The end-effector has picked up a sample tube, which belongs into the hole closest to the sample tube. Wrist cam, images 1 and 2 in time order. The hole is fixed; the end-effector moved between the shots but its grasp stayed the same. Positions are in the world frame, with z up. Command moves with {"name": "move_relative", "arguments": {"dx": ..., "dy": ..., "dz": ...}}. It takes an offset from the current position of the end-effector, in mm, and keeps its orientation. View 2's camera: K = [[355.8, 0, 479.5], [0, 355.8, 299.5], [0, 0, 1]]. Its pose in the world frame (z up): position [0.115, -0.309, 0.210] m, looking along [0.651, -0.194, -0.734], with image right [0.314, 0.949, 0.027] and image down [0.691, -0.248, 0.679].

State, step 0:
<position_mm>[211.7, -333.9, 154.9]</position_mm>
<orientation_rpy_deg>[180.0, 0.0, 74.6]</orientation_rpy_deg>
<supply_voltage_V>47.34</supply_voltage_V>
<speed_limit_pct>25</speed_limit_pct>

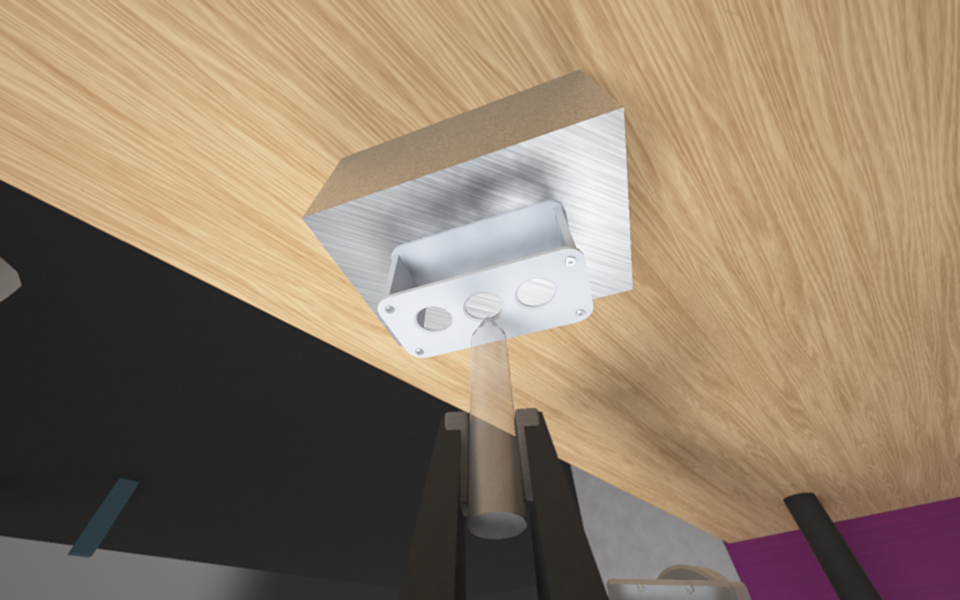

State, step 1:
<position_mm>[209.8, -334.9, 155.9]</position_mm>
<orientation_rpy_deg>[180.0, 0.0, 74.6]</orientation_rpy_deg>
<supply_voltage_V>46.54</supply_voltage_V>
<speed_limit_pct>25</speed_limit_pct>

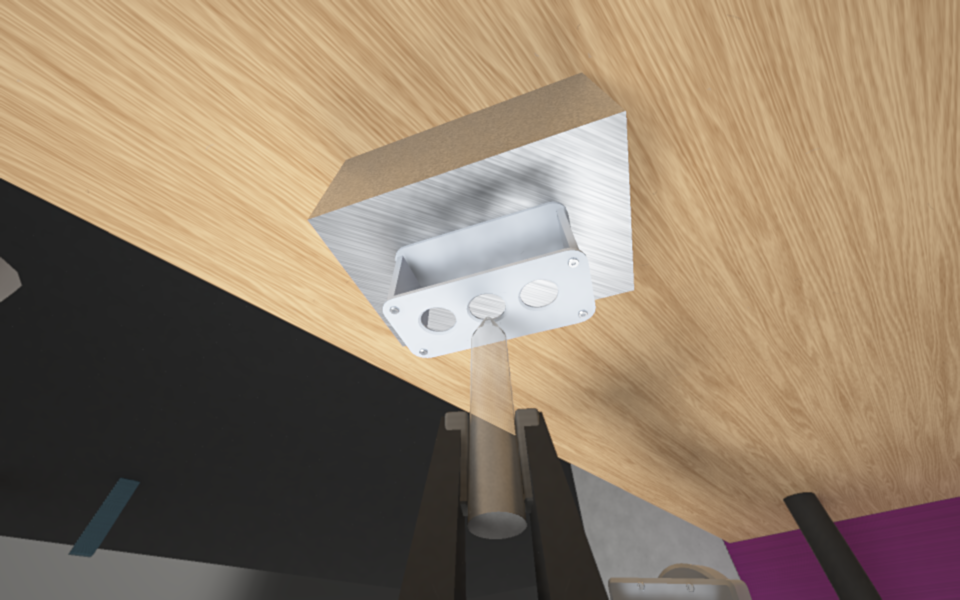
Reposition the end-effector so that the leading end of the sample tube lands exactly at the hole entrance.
{"name": "move_relative", "arguments": {"dx": -3.5, "dy": 1.0, "dz": -2.6}}
